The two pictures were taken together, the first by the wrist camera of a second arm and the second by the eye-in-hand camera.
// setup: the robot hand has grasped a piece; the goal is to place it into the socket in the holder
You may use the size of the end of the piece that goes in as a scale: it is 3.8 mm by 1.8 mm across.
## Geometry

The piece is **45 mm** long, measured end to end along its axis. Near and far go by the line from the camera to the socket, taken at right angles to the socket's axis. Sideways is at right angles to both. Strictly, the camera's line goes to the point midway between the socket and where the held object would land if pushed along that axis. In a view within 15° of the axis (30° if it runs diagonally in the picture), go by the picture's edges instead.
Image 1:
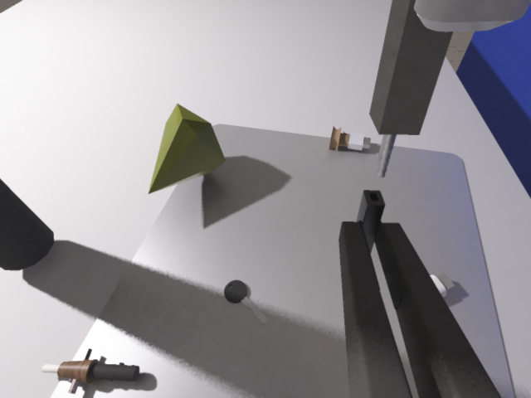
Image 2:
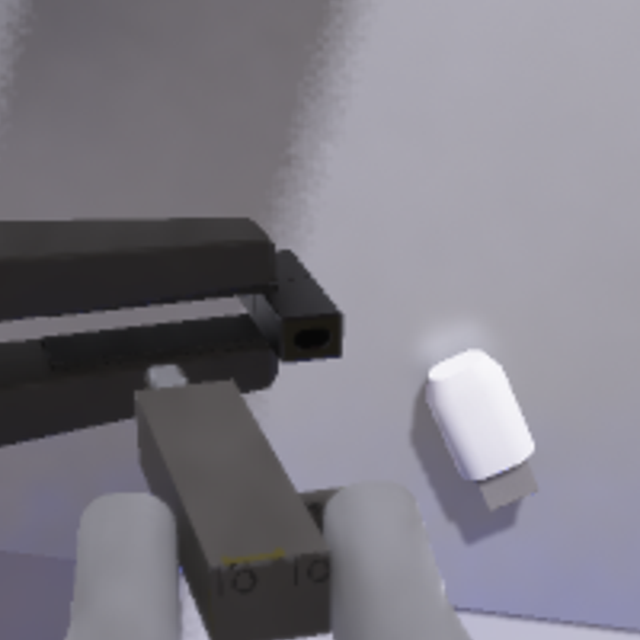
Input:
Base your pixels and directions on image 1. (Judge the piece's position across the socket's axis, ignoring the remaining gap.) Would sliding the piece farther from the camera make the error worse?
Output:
No
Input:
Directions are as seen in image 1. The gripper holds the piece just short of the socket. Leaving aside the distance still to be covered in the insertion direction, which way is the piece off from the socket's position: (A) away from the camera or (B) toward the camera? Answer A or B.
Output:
B
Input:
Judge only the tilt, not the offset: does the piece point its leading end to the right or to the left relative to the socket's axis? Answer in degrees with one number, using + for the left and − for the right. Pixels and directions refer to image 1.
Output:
0
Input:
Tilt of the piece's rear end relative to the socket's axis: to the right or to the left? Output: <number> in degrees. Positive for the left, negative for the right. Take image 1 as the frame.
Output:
0
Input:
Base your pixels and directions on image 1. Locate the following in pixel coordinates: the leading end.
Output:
[379, 172]
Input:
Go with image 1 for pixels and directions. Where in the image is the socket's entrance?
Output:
[374, 196]
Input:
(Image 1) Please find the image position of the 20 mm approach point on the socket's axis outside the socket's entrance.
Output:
[388, 141]
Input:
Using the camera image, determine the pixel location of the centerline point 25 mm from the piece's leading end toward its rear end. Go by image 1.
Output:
[411, 51]
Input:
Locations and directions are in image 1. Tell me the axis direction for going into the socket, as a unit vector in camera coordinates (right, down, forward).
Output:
[0.02, 0.77, 0.64]
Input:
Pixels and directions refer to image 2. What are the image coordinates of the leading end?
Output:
[162, 373]
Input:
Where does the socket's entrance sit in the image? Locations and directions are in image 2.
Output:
[312, 339]
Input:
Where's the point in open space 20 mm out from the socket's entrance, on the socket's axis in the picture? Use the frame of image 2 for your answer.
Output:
[361, 407]
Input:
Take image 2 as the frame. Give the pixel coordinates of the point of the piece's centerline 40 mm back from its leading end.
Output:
[256, 569]
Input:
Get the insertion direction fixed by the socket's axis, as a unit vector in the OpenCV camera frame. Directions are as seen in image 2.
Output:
[-0.24, -0.49, 0.84]
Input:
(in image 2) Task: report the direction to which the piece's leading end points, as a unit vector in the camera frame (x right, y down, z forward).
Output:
[-0.24, -0.49, 0.84]
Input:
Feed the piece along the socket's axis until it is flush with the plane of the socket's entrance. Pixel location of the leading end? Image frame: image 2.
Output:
[123, 291]
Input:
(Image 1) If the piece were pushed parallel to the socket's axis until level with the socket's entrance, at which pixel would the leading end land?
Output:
[360, 246]
